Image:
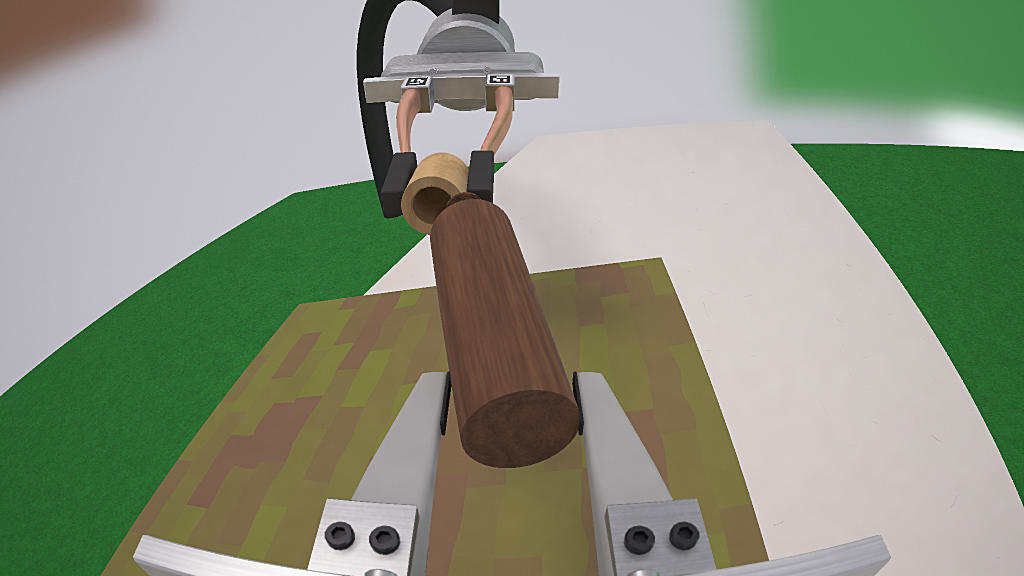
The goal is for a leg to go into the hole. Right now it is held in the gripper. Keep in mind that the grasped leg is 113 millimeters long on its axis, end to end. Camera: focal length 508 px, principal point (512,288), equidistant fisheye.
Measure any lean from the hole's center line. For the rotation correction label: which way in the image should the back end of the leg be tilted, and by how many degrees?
Left, 11.0°
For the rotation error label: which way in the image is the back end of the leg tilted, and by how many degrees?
Right, 11.0°
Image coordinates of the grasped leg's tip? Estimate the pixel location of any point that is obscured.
(464,209)
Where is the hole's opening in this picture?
(432,206)
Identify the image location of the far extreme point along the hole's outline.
(427,224)
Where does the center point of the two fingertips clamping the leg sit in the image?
(511,377)
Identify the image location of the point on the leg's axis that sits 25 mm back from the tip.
(472,239)
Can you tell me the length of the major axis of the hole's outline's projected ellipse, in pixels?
41 px
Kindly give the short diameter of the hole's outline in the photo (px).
37 px
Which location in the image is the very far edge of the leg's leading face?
(460,224)
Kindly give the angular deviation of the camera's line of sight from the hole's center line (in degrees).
24.6°
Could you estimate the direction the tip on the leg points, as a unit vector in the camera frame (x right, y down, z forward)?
[-0.19, -0.56, 0.81]
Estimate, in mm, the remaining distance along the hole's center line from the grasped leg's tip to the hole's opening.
1.5 mm
